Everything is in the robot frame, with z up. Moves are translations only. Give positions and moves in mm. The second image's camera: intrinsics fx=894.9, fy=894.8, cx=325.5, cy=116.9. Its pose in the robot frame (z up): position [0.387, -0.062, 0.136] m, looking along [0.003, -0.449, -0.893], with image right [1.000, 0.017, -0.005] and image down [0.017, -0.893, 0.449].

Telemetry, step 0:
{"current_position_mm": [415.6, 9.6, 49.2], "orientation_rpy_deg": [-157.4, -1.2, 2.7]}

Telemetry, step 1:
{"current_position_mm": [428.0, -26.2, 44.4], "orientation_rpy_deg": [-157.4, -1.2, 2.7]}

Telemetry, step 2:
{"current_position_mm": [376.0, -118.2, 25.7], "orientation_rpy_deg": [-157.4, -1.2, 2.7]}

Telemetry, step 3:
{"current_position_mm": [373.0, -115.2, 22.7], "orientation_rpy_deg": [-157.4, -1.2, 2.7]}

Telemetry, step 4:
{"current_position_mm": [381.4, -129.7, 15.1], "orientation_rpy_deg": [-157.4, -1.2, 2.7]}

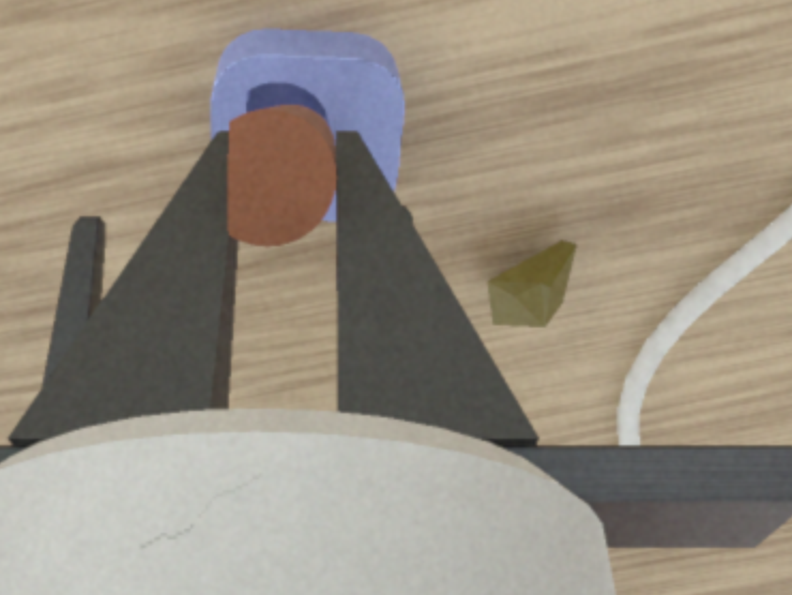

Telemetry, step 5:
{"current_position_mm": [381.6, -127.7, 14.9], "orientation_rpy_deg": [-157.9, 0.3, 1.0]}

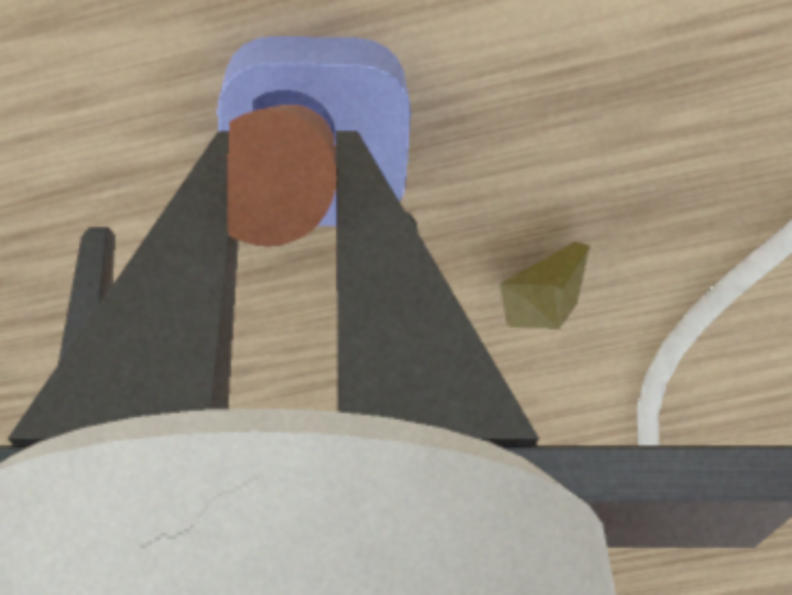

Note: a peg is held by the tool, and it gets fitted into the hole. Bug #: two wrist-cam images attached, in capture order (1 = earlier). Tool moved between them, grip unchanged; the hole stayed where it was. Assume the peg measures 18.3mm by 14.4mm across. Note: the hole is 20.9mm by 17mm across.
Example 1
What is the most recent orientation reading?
[-157.9, 0.3, 1.0]
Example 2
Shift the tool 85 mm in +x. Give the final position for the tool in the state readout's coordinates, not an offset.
[466.6, -127.7, 14.9]
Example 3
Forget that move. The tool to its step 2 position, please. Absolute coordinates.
[376.0, -118.2, 25.7]
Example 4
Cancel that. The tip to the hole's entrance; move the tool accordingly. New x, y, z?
[380.4, -126.7, 10.8]
